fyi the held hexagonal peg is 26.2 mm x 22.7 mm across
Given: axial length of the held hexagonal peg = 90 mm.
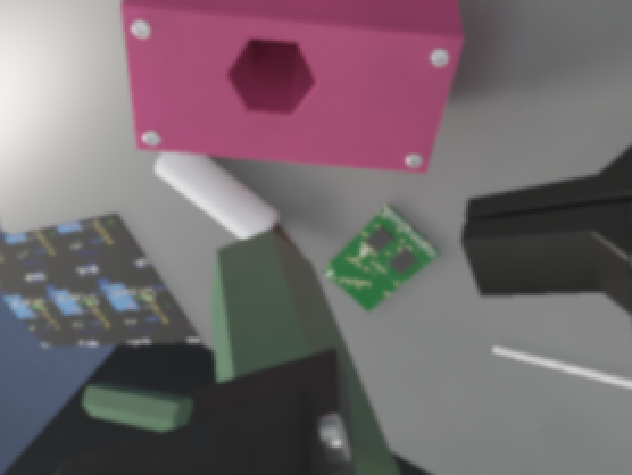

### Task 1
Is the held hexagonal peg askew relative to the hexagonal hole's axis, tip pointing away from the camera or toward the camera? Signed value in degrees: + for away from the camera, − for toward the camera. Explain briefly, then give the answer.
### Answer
If it were straight, the held hexagonal peg would be seen about 46° from end-on
It's seen about 22° from end-on
Its back end leans 46 - 22 = 24° toward the camera, so its tip points away from the camera
=> 24

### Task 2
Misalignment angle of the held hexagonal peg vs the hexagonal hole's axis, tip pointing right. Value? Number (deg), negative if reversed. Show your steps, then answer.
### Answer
Tip at [260, 280]
30 mm back along its center line: [273, 334]
If it were straight, that would be at [254, 380]
The difference has a component of 16.1 px right
At about 4.68 px/mm, that's 16.1 / 4.68 = 3.4 mm
Its back end leans asin(3.4 / 30) = 7° that way, so its tip points left
=> -7

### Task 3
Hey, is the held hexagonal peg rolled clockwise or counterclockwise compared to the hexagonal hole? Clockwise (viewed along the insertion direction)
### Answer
Counterclockwise

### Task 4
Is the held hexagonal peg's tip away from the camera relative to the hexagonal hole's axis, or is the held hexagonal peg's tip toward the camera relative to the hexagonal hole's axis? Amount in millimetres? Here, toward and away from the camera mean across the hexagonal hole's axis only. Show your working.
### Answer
Tip at [260, 280], hexagonal hole at [272, 79]
Gap along the axis ≈ 81.4 mm
Pushed straight in, it lands at [272, 79]
Its miss has a component of 0.0 px toward the camera
Scale that way ≈ 3.13 px/mm
Offset = 0.0 / 3.13 = 0.0 mm
=> 0.0 mm
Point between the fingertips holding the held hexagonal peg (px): [303, 457]
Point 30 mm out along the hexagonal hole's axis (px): [268, 143]
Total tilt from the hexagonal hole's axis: 26°
